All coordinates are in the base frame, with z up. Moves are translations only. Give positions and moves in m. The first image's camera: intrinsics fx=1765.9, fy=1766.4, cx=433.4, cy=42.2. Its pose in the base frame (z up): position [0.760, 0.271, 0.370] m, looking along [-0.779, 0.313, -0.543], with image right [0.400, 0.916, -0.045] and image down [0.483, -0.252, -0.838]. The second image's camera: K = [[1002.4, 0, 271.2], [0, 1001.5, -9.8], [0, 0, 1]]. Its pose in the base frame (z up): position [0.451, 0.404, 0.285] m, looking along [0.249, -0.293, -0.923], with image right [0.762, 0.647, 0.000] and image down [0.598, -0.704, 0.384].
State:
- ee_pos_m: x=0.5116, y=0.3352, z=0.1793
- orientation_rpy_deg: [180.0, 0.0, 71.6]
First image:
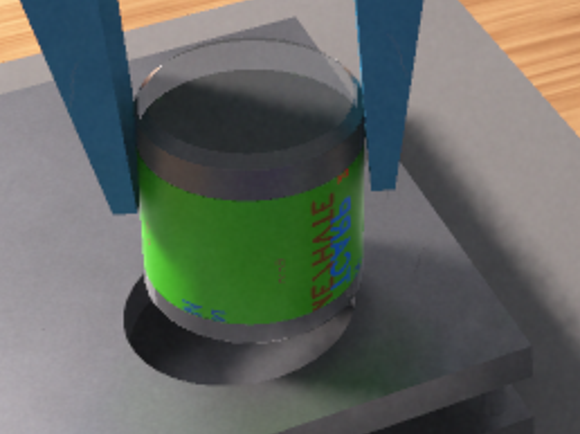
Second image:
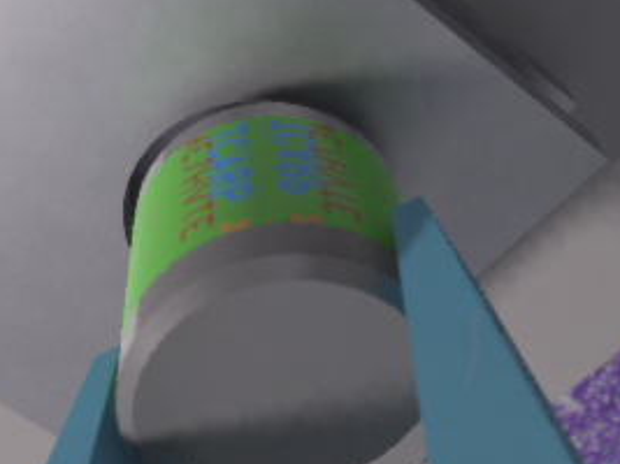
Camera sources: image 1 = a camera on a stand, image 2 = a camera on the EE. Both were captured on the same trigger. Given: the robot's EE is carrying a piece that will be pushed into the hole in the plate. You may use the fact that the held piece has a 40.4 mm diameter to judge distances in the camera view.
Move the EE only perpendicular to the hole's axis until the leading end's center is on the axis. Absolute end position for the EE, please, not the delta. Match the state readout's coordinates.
x=0.5130, y=0.3313, z=0.1793
